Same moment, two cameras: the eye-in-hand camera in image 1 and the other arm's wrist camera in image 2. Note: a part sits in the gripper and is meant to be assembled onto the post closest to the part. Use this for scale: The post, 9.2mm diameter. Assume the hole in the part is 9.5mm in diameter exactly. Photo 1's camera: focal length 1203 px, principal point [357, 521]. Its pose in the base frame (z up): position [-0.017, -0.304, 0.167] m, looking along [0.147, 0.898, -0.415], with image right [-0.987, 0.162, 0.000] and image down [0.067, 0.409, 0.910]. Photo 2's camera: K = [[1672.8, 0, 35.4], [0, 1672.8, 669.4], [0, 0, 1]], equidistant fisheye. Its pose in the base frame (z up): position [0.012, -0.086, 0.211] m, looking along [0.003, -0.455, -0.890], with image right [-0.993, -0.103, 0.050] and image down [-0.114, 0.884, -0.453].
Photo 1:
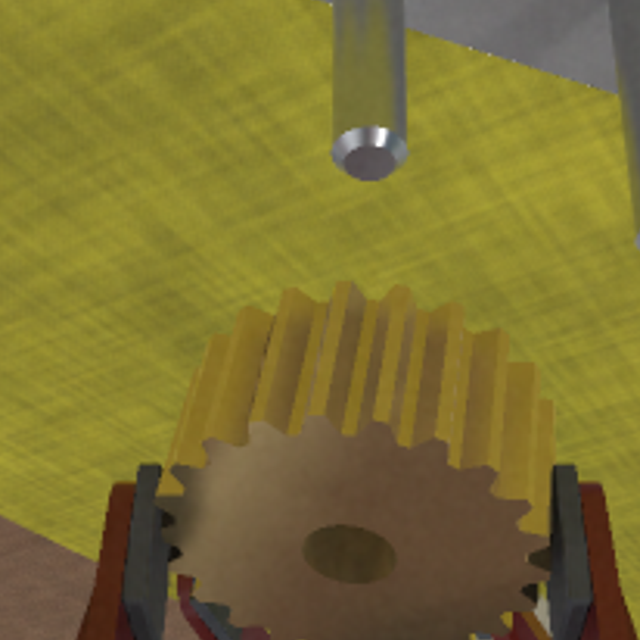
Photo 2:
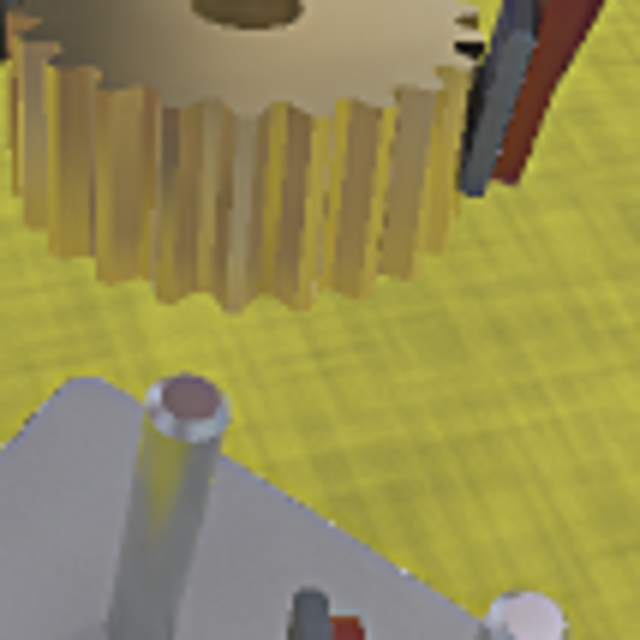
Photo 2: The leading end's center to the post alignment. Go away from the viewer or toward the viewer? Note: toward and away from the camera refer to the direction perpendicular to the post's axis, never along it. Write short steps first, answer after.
Photo 2: leading end at [235, 185], post at [190, 398]
Photo 1: leading end at [371, 424], post at [369, 163]
Let g be the gap along the axis, d the offset away from photo 2's camera, and s the offset to the right in photo 2
s ≈ 0.0 mm
In photo 2 it looks 19.5 mm out along the axis: 0.6 g + 0.8 d = 19.5
In photo 1 it looks 27.0 mm out along the axis: 0.75 g - 0.66 d - 0.02 s = 27.0
Solving: g = 34.6 mm, d = -1.6 mm
=> away
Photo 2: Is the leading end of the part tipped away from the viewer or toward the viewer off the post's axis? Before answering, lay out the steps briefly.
Leading end at [235, 185]
10 mm back along its center line: [241, 86]
If it were straight, that would be at [252, 105]
The difference has a component of 19.1 px away from the viewer
At about 7.8 px/mm, that's 19.1 / 7.8 = 2.4 mm
Its tail end leans asin(2.4 / 10) = 14° that way, so its leading end points toward the viewer
=> toward
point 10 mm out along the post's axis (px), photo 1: [370, 231]
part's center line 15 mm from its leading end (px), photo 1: [353, 533]
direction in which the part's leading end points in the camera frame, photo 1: [0.13, -0.78, 0.62]
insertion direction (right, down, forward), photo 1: [0.00, -0.91, 0.41]
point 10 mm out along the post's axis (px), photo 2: [203, 339]
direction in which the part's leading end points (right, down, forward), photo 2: [0.02, 0.67, 0.74]
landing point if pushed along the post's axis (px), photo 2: [188, 409]
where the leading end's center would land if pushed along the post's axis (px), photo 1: [370, 172]
